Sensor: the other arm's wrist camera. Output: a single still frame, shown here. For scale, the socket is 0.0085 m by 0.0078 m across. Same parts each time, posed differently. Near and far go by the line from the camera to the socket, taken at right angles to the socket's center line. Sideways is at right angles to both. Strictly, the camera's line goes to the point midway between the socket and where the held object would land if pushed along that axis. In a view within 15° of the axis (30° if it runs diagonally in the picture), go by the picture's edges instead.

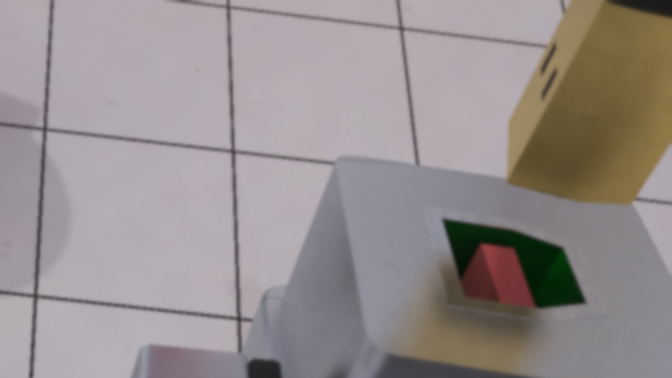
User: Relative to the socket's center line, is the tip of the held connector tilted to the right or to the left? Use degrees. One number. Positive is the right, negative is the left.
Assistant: 0

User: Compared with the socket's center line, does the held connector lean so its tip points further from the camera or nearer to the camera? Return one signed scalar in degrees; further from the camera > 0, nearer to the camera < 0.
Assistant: 0

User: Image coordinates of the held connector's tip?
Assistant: [565, 168]

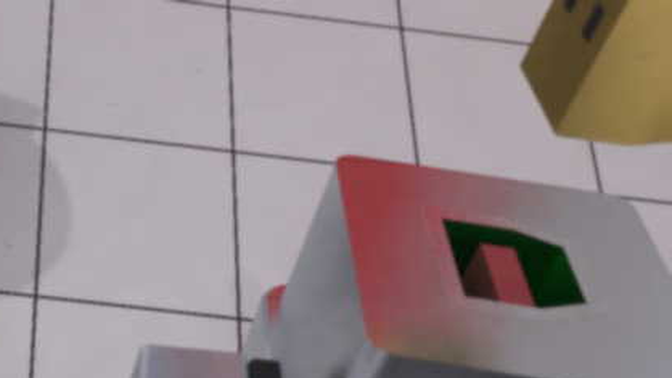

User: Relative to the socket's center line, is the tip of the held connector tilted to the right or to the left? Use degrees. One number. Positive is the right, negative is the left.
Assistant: 0

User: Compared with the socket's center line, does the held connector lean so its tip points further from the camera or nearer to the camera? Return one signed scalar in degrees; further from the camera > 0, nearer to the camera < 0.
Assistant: 0

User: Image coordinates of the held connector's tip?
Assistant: [596, 110]

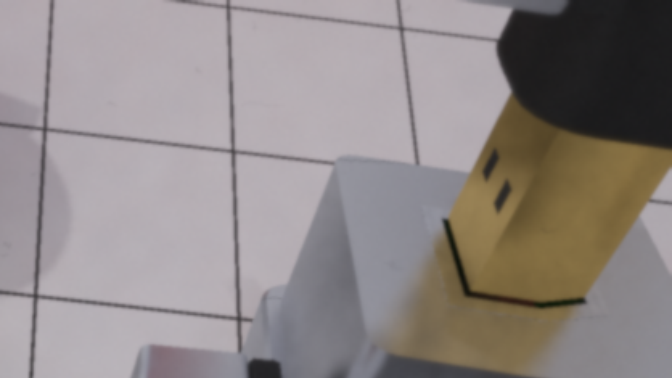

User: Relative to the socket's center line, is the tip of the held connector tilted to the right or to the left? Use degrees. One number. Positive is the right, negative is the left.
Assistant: 0

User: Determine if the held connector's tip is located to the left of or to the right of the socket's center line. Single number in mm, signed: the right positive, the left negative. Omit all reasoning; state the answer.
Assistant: 0.0

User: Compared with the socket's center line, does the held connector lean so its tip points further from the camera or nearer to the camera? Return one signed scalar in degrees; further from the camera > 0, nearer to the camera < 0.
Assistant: 0

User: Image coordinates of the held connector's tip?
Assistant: [514, 263]

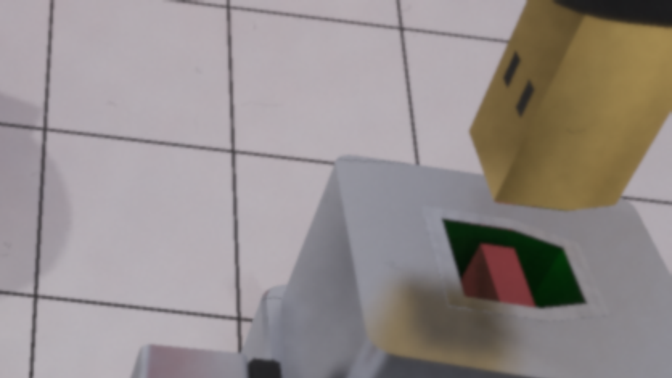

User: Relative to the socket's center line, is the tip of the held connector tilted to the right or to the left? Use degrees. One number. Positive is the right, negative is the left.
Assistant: 2

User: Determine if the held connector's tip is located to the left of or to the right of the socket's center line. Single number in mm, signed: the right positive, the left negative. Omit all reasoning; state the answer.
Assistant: -1.3

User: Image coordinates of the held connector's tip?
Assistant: [539, 175]

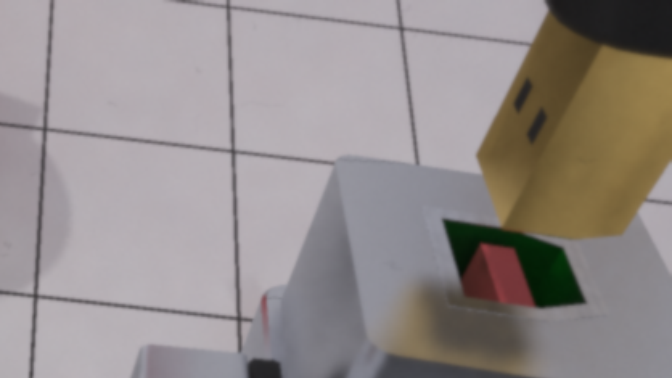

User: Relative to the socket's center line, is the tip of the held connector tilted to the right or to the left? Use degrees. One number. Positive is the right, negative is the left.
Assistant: 0

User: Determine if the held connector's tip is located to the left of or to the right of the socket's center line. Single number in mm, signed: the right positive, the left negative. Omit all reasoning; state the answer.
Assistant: -0.2

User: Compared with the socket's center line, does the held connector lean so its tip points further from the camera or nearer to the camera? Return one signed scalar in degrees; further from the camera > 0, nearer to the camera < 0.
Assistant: 0

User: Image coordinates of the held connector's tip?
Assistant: [546, 202]

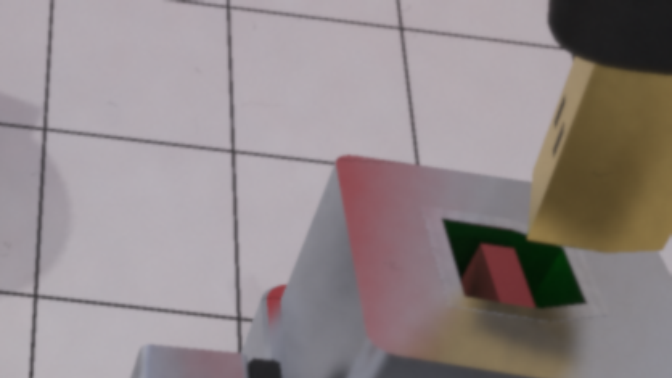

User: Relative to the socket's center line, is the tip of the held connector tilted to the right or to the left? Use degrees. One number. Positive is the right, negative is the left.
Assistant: 7

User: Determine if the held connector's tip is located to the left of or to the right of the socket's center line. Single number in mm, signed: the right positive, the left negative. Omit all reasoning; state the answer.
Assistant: 2.5

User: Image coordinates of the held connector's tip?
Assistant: [593, 217]

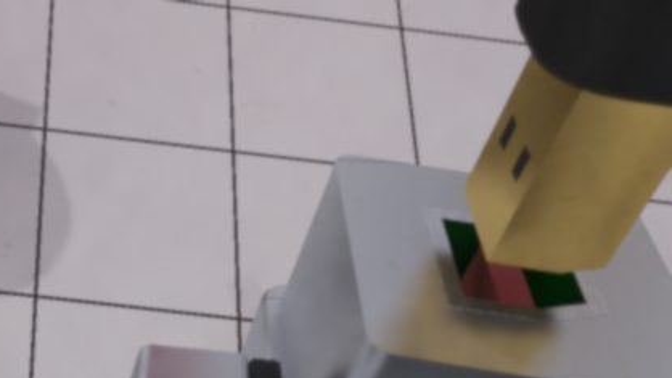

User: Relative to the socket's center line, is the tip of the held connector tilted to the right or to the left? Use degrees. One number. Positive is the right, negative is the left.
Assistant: 0

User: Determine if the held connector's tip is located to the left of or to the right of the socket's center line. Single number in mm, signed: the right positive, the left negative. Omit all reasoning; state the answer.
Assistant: 0.0

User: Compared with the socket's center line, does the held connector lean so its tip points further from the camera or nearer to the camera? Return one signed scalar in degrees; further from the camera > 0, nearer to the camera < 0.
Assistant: 0

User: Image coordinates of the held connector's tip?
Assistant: [531, 235]

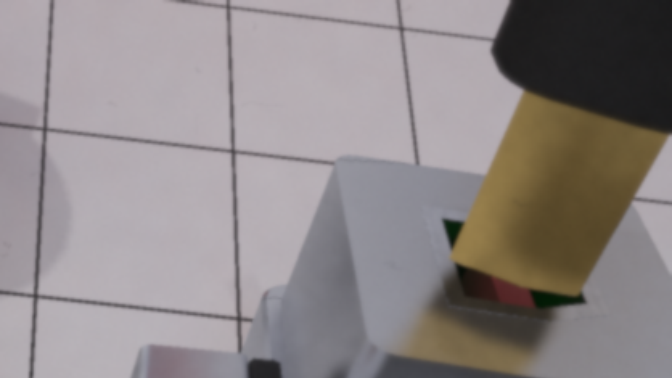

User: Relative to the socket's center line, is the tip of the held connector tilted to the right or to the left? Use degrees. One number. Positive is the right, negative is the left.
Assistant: 3

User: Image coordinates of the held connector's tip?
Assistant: [526, 253]
